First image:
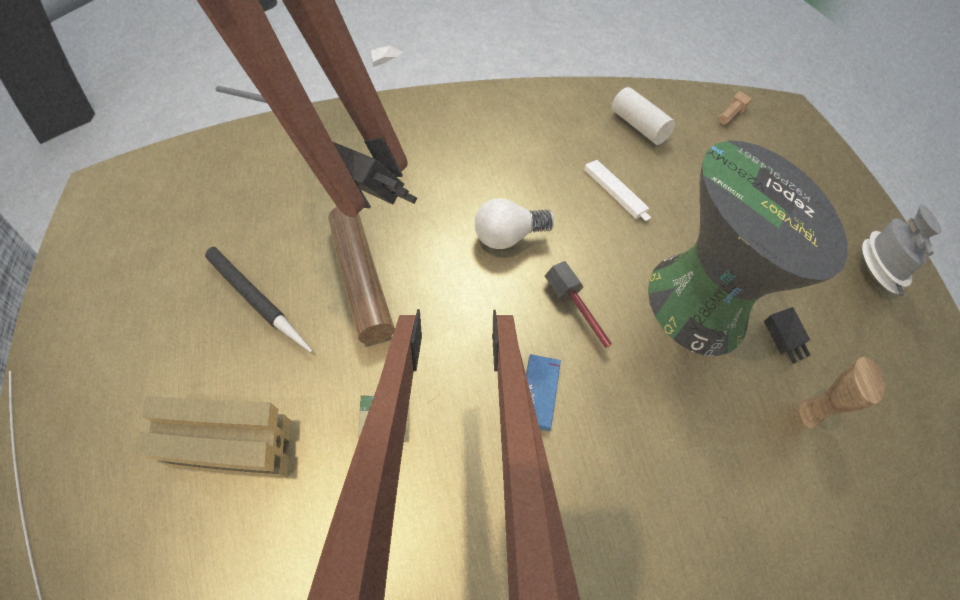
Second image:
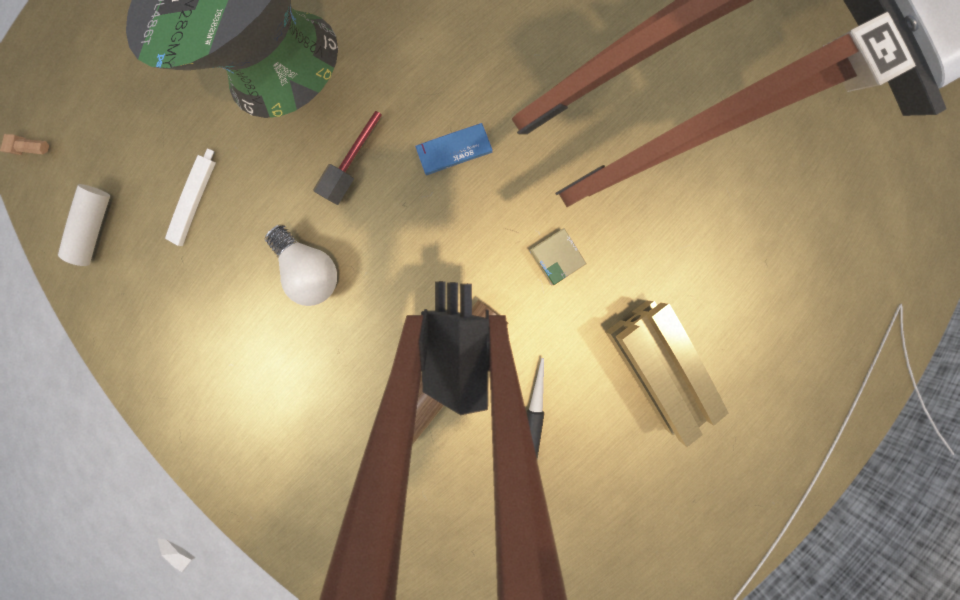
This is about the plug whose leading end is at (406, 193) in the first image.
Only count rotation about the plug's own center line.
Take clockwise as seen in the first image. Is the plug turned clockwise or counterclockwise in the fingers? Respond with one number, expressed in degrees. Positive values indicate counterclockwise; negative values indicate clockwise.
30.2
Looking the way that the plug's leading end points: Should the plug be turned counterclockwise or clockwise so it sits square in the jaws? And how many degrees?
Counterclockwise, 30.2 degrees
